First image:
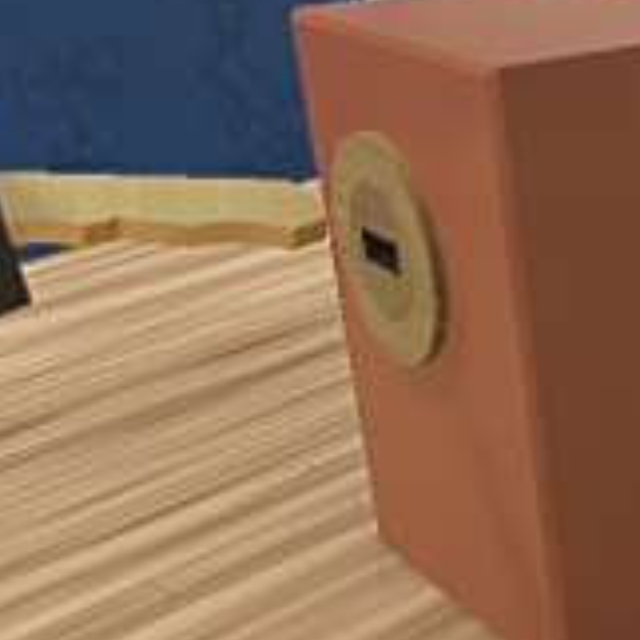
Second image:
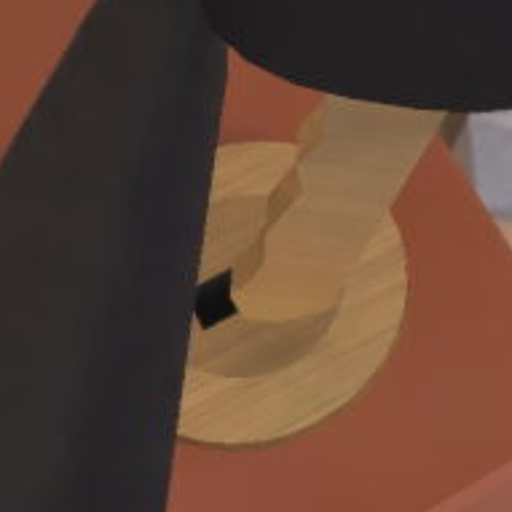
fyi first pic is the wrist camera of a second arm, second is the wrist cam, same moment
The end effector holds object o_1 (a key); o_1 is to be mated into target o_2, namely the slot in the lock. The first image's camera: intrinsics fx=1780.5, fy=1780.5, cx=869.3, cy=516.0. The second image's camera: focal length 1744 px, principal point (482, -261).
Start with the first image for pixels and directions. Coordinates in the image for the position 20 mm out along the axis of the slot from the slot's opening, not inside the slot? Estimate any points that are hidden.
(174, 296)
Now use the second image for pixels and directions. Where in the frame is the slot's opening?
(248, 283)
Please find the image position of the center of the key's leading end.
(262, 301)
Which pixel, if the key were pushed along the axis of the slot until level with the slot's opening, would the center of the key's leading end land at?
(269, 333)
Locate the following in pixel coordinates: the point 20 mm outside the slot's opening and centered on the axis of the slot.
(213, 143)
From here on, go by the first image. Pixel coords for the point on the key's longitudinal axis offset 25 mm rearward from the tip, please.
(32, 214)
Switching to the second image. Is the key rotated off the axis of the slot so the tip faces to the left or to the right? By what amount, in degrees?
Left, 18.5°
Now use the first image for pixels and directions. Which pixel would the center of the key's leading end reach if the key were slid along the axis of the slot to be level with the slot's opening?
(375, 210)
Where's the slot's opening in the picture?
(381, 251)
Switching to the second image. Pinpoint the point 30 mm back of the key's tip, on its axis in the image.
(384, 73)
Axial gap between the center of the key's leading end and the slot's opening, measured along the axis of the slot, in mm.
5 mm
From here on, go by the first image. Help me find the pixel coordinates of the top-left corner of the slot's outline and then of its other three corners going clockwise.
(360, 226), (397, 244), (402, 278), (365, 259)
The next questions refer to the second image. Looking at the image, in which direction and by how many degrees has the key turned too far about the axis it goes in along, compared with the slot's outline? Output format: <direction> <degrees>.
clockwise 29.3
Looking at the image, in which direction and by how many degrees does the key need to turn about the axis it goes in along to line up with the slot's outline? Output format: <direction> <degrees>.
counterclockwise 29.3
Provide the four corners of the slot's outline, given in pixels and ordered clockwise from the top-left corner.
(184, 292), (291, 236), (311, 273), (203, 331)
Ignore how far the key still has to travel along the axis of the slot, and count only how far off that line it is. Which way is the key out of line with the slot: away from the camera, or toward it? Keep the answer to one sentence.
It is out of line toward the camera.
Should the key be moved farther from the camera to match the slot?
Yes
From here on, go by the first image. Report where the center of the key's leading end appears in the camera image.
(324, 220)
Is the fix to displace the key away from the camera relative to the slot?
Yes
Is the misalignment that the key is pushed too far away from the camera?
No
